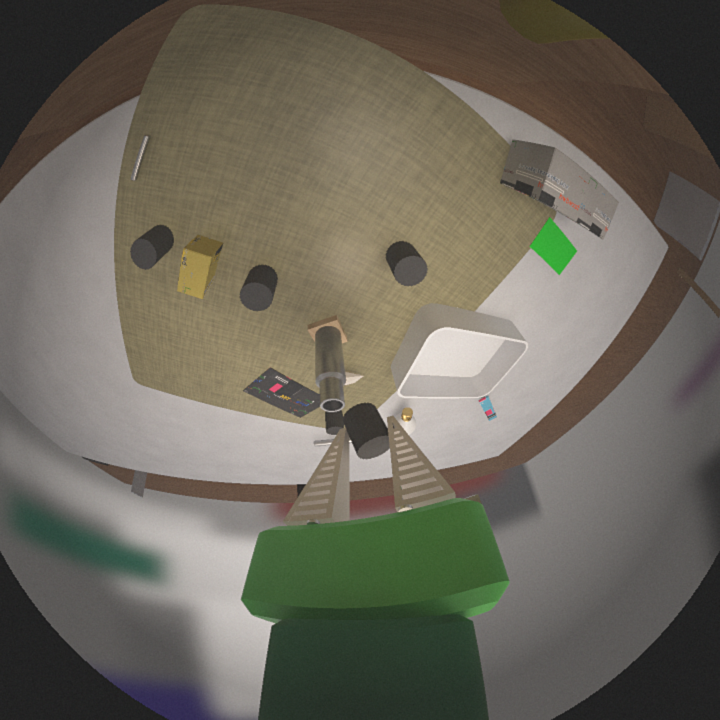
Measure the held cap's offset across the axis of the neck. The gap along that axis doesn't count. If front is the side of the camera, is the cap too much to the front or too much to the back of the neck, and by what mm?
Too much to the front, 3.3 mm.

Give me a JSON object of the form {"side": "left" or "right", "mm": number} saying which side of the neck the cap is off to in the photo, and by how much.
{"side": "right", "mm": 16.5}

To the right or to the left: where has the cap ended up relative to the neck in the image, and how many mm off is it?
To the right, 16.5 mm

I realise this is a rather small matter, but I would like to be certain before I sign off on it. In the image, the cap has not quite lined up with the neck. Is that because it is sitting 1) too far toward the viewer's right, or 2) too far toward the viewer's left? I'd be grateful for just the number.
1

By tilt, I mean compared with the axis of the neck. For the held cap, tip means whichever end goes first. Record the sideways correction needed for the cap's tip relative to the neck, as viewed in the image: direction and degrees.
Right, 13°

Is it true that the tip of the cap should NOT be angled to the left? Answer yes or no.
yes

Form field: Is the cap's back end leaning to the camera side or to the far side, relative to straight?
The back end leans 9° to the camera side.

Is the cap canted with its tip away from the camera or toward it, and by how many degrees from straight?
Tip away from the camera, 9°
